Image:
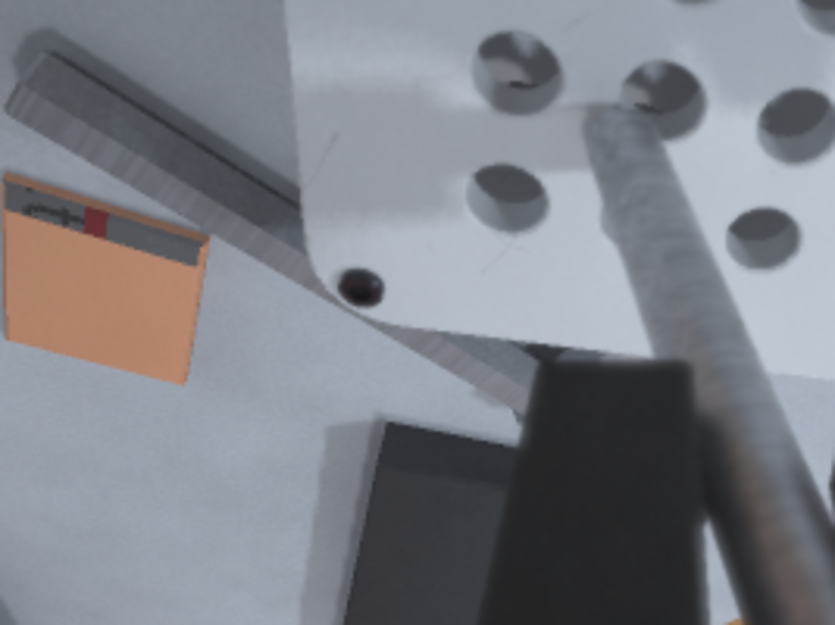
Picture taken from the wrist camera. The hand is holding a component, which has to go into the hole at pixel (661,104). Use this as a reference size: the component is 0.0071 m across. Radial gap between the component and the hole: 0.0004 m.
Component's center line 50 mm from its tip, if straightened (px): (616, 593)
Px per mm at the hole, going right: 10.7
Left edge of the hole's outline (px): (618, 103)
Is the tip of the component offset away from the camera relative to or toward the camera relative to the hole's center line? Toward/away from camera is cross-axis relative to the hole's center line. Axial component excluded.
Away
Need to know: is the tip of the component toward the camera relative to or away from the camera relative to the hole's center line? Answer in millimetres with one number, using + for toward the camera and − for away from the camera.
-3
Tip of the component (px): (622, 143)
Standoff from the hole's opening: 1 mm
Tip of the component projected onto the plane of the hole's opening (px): (622, 136)
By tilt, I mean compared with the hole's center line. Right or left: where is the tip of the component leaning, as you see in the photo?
left
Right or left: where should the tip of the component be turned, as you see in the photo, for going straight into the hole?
right
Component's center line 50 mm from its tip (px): (786, 565)
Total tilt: 12°
